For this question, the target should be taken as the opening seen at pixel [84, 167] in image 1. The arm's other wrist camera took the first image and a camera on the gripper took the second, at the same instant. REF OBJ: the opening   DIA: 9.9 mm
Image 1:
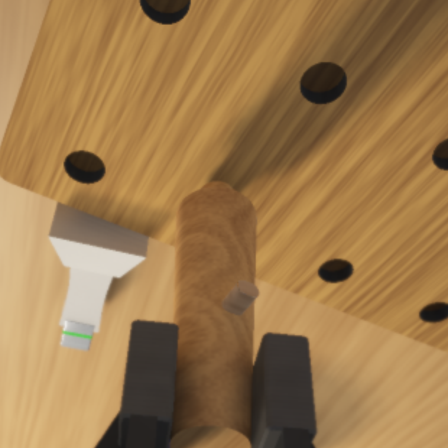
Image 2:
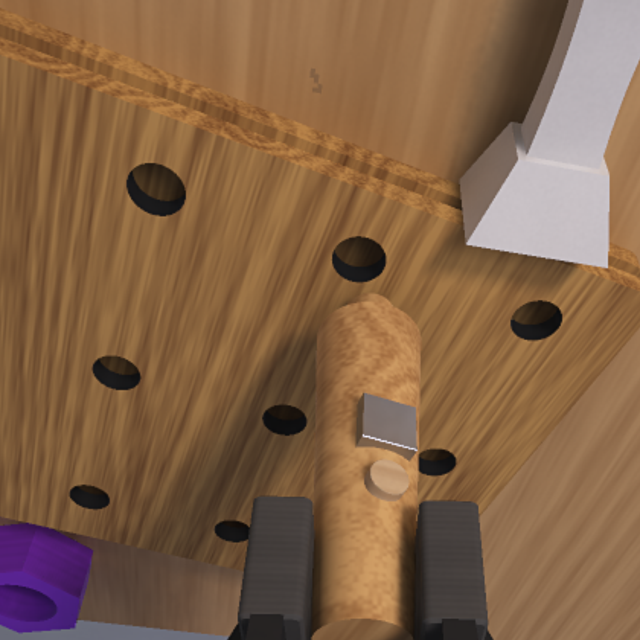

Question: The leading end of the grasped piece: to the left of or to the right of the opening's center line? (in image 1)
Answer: Right
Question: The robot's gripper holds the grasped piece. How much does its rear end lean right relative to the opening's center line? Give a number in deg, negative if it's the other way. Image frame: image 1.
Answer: 0
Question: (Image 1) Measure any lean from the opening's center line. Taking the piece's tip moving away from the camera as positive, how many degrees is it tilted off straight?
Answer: 2°
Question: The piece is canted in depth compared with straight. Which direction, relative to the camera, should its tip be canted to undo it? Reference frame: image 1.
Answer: Toward the camera
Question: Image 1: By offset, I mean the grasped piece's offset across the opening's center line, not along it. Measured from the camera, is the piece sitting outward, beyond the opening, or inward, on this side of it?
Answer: Outward
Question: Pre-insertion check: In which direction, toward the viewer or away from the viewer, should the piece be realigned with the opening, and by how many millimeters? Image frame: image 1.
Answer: Toward the viewer, 1.2 mm
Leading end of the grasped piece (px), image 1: (217, 195)
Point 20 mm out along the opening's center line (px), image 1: (71, 225)
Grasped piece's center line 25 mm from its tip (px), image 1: (215, 268)
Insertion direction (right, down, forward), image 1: [0.02, -0.77, 0.64]
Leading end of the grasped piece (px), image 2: (369, 311)
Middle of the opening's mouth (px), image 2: (536, 321)
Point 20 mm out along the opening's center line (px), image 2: (549, 394)
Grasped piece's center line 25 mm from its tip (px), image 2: (367, 408)
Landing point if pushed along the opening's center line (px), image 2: (369, 306)
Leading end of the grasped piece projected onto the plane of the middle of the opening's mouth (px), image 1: (217, 191)
